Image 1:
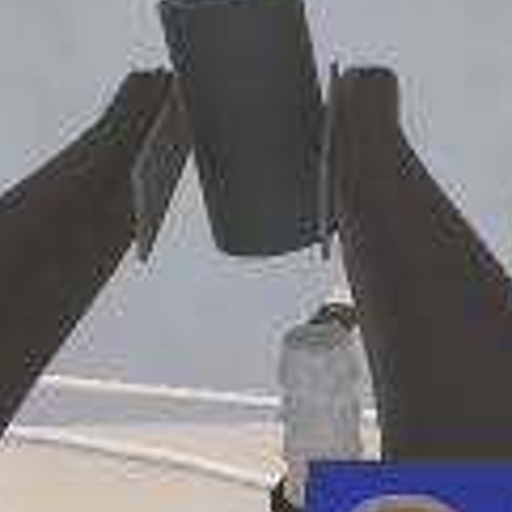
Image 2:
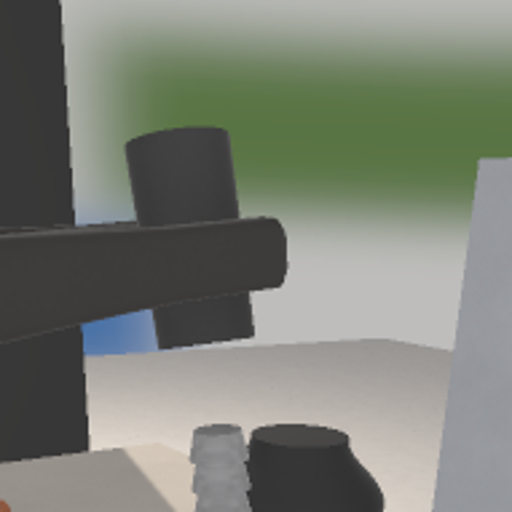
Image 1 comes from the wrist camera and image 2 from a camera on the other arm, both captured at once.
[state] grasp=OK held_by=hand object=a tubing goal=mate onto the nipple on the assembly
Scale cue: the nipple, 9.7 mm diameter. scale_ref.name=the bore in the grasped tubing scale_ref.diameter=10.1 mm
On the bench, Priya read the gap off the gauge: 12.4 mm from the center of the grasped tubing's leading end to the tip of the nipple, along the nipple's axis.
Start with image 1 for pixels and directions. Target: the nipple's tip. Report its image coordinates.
(317, 337)
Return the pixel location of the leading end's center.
(281, 231)
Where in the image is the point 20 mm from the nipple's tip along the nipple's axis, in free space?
(308, 167)
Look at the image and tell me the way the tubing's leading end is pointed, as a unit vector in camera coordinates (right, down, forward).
[0.20, 0.93, 0.30]
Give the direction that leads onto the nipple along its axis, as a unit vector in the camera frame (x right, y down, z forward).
[0.04, 0.95, 0.30]
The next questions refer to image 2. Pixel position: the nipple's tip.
(217, 429)
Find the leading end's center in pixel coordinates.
(207, 343)
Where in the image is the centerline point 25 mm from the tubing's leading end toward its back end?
(179, 159)
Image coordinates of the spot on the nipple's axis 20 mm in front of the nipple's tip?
(208, 291)
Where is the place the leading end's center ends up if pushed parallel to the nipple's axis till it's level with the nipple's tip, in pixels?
(212, 424)
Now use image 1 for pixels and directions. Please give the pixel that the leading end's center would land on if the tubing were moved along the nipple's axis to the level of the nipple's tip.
(287, 333)
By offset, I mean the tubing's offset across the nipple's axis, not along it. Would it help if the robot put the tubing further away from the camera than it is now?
No
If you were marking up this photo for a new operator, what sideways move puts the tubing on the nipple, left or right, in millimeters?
Right, 3 mm
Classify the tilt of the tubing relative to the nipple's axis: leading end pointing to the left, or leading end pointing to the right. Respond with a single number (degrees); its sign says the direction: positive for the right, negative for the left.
9
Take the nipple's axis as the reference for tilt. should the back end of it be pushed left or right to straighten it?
right
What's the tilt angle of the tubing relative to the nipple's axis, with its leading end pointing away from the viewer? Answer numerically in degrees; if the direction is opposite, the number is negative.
0
